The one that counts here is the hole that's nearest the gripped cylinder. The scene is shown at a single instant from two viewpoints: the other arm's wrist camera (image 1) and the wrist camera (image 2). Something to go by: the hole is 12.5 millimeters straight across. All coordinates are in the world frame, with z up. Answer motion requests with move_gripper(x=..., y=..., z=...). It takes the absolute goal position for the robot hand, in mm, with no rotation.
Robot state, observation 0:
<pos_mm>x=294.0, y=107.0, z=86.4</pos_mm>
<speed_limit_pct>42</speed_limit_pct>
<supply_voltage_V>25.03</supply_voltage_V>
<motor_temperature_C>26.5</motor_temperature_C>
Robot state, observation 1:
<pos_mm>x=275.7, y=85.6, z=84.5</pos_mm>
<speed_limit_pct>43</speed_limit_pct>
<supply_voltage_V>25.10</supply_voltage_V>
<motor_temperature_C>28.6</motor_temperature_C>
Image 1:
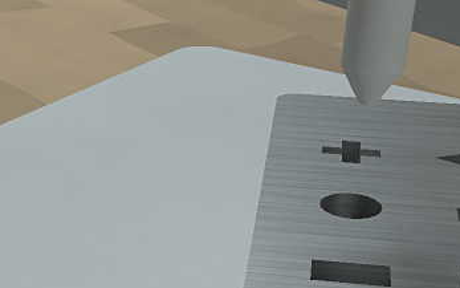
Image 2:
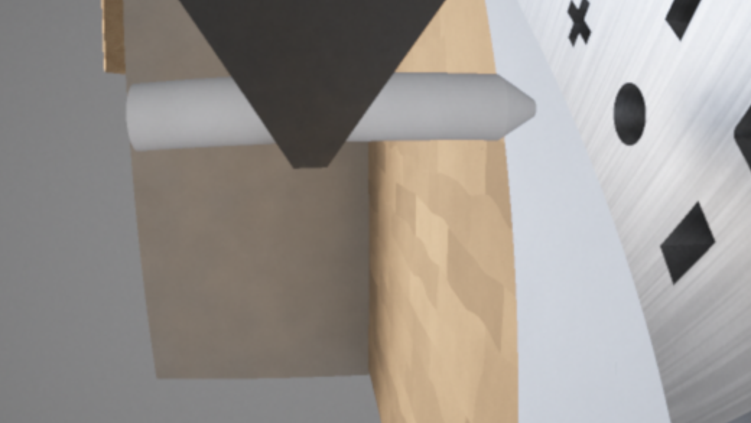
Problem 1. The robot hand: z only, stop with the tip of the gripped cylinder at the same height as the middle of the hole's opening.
move_gripper(x=275.7, y=85.6, z=63.3)
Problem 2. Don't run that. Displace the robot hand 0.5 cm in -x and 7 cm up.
move_gripper(x=270.7, y=85.6, z=154.5)
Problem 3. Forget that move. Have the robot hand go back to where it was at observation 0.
move_gripper(x=294.0, y=107.0, z=86.4)
